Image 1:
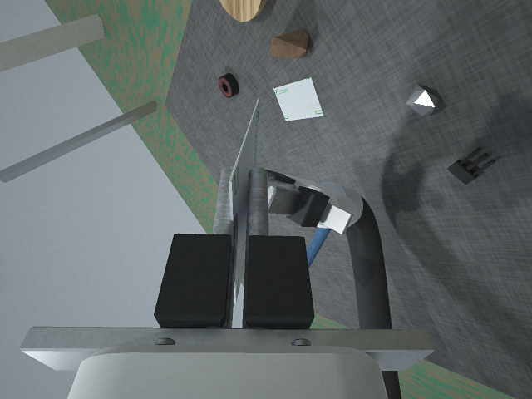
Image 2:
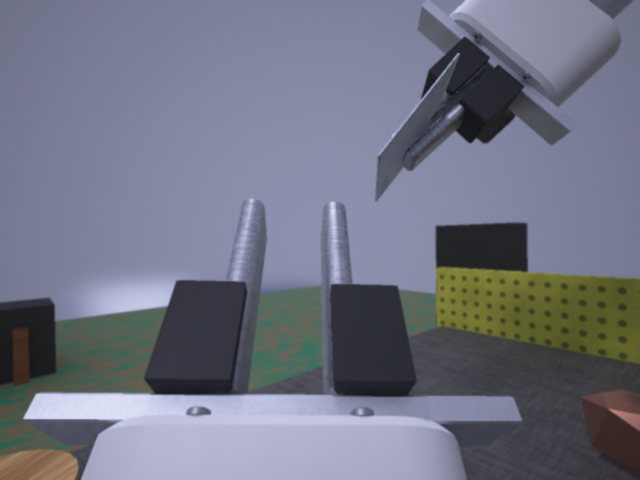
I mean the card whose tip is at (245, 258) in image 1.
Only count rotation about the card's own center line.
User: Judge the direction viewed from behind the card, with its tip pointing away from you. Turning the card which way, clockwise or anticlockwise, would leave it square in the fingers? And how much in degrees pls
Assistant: 9.2° anticlockwise
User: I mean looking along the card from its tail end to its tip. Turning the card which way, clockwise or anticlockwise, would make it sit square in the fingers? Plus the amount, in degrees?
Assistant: 9.2° anticlockwise
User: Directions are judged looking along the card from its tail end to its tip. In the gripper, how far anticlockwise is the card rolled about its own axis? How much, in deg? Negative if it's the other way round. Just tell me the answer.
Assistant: -9.2
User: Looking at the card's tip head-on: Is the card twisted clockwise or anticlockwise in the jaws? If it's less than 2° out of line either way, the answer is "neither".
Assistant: Anticlockwise
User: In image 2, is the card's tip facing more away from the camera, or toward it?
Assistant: Toward
